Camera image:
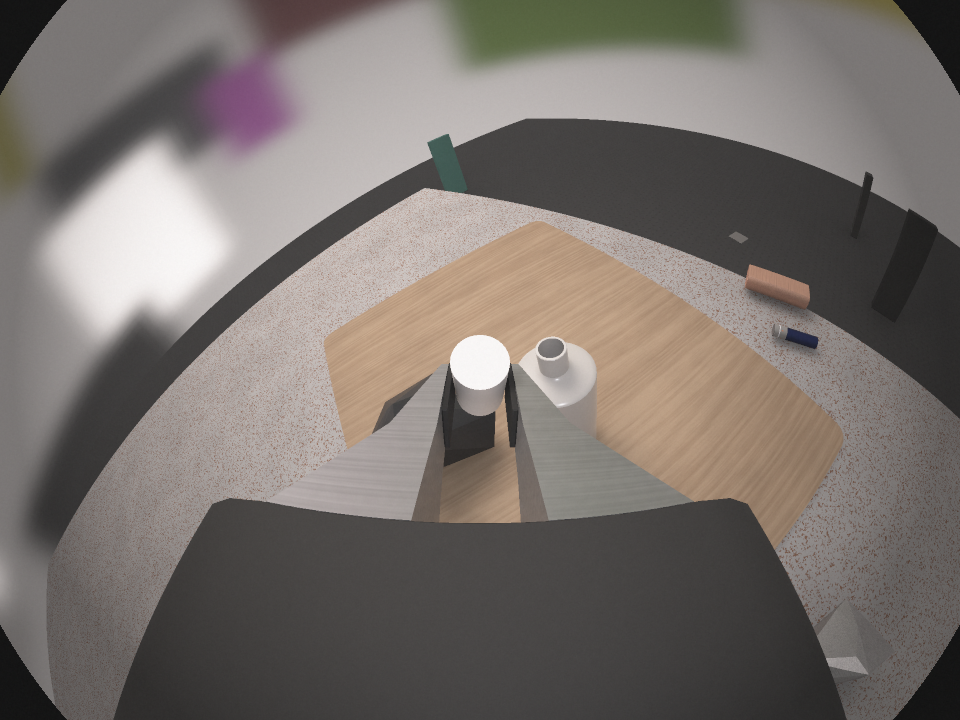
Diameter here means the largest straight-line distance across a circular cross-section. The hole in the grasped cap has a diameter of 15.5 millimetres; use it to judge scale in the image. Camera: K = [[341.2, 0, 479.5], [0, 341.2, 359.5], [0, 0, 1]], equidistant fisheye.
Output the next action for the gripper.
Tilt the grasped cap's top 12.1 deg left and 20.0 deg to the far side, pivoting on its leading end. Shift the grasped cap 34.2 mm right and 20.6 mm to the far side. Then push it straight on.

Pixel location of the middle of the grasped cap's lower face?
(480, 393)

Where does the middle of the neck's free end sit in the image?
(550, 347)

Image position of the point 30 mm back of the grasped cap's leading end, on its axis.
(480, 363)

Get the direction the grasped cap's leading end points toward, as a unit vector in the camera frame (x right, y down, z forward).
[0.00, 0.41, 0.91]

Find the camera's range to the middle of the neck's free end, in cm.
15.5 cm

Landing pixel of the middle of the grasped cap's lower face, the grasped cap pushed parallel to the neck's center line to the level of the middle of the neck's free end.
(486, 406)

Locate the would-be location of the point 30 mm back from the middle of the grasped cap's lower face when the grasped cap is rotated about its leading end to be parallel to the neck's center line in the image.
(455, 342)
